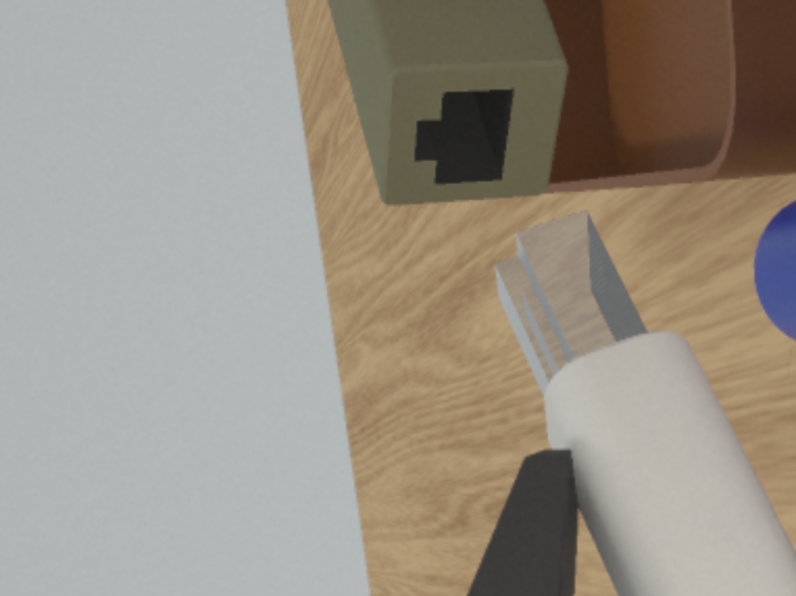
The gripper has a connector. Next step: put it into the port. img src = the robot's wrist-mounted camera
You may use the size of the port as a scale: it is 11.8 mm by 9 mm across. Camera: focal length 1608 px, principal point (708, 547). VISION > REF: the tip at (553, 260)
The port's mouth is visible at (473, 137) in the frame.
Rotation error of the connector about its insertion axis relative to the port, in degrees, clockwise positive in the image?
-11

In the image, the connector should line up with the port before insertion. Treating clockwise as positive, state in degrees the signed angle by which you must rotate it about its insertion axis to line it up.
+11°
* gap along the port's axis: 19.0 mm
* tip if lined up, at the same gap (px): (519, 285)

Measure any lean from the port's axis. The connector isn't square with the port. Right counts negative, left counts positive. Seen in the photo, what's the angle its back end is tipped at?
-6°

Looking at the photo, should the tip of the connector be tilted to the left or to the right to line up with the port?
To the right.
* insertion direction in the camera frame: [-0.29, -0.83, 0.48]
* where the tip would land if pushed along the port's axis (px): (504, 113)

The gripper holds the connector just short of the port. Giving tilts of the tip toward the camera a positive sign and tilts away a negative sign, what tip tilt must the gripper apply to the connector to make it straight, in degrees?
-3°

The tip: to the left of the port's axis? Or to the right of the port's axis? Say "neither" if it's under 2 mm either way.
right

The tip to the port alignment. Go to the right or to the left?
left

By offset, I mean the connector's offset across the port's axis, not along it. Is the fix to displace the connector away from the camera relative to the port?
Yes
